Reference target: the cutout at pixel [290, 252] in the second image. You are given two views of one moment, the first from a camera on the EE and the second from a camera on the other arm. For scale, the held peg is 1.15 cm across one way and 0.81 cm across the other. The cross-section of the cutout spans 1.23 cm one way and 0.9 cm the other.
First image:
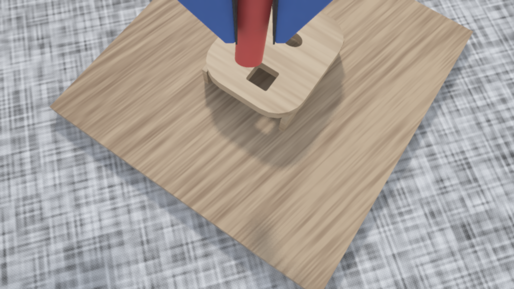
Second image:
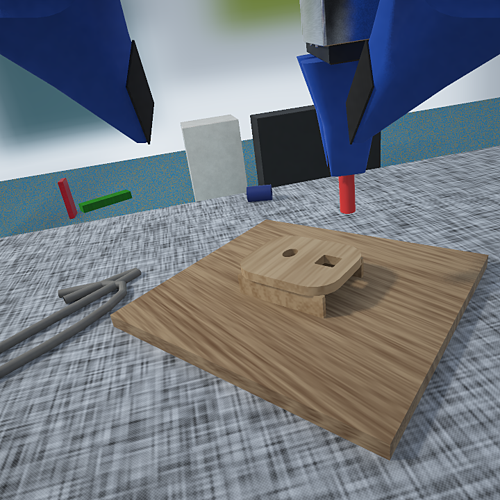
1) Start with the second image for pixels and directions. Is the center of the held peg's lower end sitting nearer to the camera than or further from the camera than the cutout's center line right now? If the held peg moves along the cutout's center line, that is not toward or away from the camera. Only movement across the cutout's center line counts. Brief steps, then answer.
The second image: tip at x=347, y=210, cutout at x=290, y=252
The first image: tip at x=248, y=59, cutout at x=291, y=38
Let g be the gap along the axis, d the offset away from the second image's camera, and s the offset to the right in the second image
s ≈ 35.1 mm
In the second image it looks 20.2 mm out along the axis: 0.9 g + 0.44 d - 0.03 s = 20.2
In the first image it looks -15.7 mm across the axis (right is positive): 0.99 d + 0.14 s = -15.7
Solving: g = 33.8 mm, d = -20.8 mm
Answer: Nearer
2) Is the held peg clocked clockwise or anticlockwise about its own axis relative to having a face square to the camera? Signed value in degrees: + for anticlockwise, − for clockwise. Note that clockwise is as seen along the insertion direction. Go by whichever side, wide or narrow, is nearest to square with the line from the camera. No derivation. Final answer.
8
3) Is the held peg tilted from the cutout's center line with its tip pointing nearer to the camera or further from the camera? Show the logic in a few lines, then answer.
If it were straight, the held peg would be seen about 69° from end-on
It's seen about 72° from end-on
Its top leans 72 - 69 = 3° further from the camera, so its tip points nearer to the camera
Answer: Nearer
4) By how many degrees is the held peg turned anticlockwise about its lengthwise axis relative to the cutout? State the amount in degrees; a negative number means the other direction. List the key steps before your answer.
Across its tip, its midline runs from x=340, y=211 to x=355, y=209
Matched to the cutout, that would run from x=341, y=209 to x=354, y=211
So it's rolled about 34° anticlockwise
Answer: 34
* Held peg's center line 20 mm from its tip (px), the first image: x=252, y=29
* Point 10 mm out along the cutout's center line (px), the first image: x=294, y=27
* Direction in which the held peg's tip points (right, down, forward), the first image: [-0.08, 0.34, 0.94]
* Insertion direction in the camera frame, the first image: [-0.03, 0.34, 0.94]
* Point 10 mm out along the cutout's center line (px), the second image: x=288, y=238
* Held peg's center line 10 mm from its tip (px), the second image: x=347, y=192
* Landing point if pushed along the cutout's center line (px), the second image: x=349, y=265
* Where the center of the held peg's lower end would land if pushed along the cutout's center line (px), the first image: x=247, y=96
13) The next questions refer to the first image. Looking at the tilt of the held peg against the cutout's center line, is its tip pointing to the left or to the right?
Left
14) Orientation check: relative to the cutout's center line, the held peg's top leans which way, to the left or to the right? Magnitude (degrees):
Right, 3°
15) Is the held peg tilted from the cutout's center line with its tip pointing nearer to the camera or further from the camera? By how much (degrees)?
Nearer, 1°
